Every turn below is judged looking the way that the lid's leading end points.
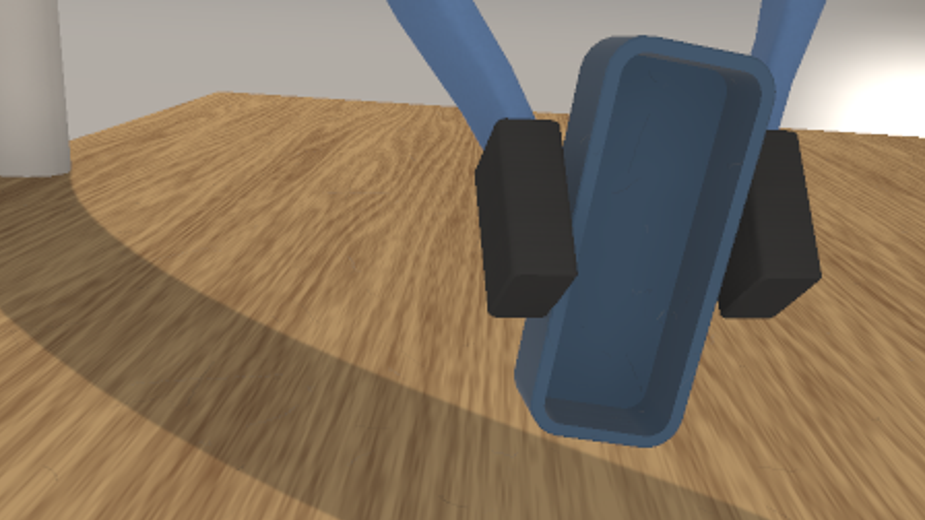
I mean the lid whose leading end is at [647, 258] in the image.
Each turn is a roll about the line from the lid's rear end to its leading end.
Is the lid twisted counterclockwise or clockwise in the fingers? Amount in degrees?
Counterclockwise, 7°
